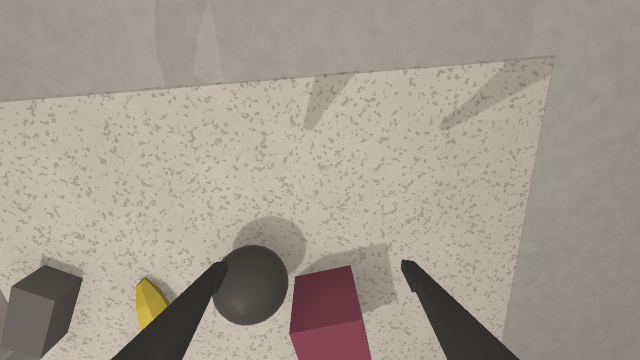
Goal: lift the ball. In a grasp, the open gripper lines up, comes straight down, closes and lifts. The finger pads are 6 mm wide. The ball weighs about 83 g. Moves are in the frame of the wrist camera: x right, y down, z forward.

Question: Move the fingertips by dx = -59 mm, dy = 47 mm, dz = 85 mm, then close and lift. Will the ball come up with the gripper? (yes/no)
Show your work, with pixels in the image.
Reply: Open fingertips: [192, 289] and [300, 288]
Their height above the table: 40 mm
Way in: clear.
The fingers overlap it by 24 mm from their tips.
Width at the pads: 61 mm
Once gripped, the pads press on it about 10° from head-on.
Weight: about 83 g
Center of mass: [251, 283], 1 mm horizontally from the middle of where it's gripped
The pads can hold that.
Answer: yes

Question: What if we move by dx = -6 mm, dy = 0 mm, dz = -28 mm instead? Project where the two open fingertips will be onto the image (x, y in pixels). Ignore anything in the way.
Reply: [189, 286] and [405, 284]

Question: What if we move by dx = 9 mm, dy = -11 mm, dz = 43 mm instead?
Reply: [263, 229] and [396, 228]

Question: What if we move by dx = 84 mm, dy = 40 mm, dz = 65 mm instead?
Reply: [368, 291] and [485, 290]

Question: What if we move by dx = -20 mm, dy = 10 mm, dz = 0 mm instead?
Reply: [188, 283] and [362, 282]

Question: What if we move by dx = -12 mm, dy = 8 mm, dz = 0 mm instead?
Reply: [204, 281] and [377, 279]

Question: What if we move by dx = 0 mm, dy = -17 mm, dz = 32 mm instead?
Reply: [244, 222] and [385, 222]

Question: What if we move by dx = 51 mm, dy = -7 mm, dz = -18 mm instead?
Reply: [327, 261] and [524, 259]

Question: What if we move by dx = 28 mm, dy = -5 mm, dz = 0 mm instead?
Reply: [282, 255] and [454, 254]
